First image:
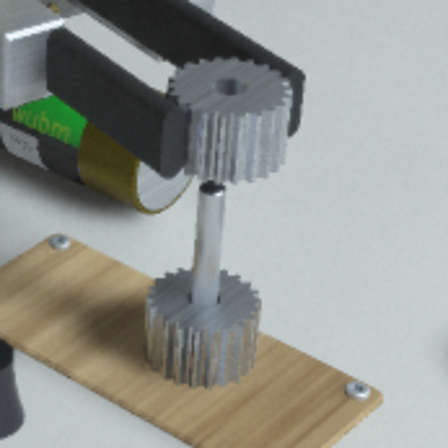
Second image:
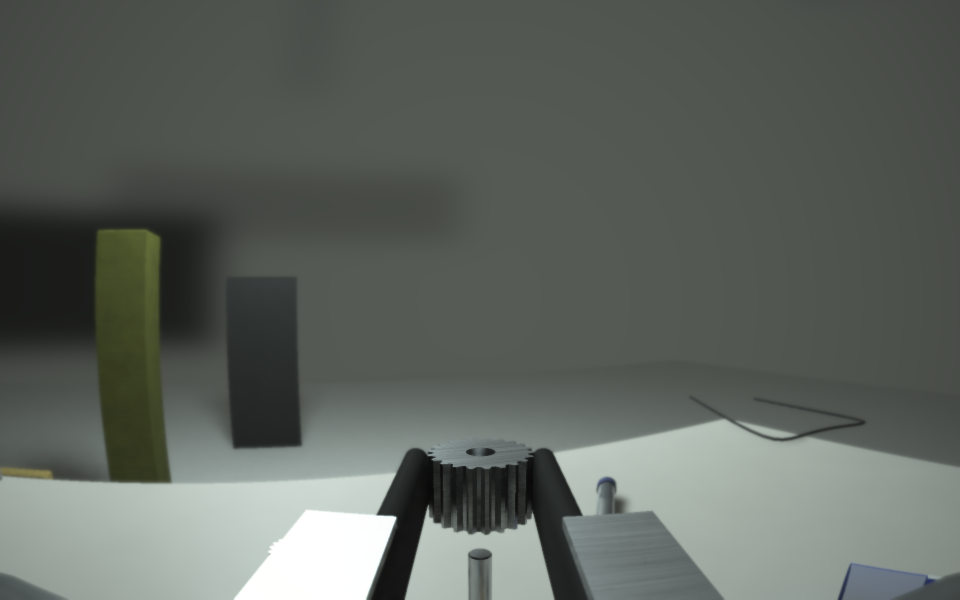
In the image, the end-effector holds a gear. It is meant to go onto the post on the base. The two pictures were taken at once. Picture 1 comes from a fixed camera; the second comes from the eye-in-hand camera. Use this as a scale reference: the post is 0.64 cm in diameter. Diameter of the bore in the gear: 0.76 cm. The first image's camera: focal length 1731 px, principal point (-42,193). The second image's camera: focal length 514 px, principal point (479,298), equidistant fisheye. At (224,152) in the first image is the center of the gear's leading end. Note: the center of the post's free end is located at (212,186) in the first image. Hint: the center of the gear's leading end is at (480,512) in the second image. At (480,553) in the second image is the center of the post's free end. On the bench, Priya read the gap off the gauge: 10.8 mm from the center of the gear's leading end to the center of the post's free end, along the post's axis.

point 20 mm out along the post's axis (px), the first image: (218,111)
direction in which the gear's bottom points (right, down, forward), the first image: [0.01, 0.84, 0.54]
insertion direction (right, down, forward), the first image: [0.01, 0.84, 0.54]
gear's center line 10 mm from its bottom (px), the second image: (480,477)
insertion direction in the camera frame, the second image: [0.00, 1.00, 0.00]
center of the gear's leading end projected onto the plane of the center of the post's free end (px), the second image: (480,547)
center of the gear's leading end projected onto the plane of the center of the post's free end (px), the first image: (220,193)

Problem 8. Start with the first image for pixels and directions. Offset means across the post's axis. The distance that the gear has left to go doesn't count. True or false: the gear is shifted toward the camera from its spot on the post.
True

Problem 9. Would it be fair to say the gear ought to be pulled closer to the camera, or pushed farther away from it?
pushed
